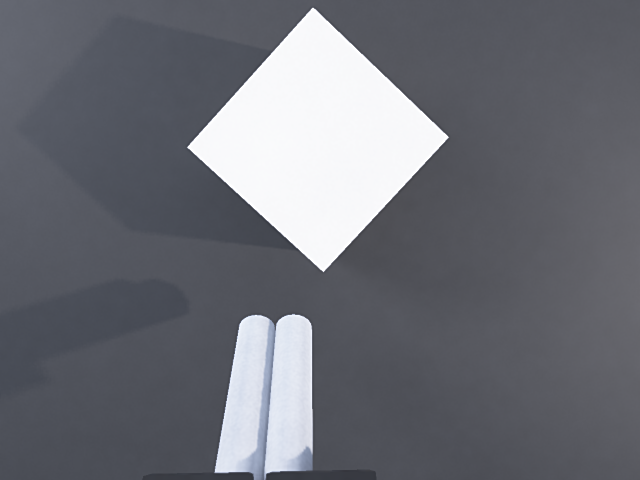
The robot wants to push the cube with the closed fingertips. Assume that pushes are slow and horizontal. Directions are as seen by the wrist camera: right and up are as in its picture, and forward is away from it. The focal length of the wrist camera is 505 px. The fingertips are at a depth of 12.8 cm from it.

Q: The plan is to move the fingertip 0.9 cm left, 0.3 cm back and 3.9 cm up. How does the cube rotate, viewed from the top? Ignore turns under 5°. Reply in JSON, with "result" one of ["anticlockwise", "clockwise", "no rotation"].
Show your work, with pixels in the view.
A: The push goes from (276, 326) to (238, 172).
In the view, it goes mostly up.
The center of mass is at (317, 151).
The push's line passes left of the center of mass.
Pushing up, left of the center of mass, turns it clockwise.
Answer: {"result": "clockwise"}
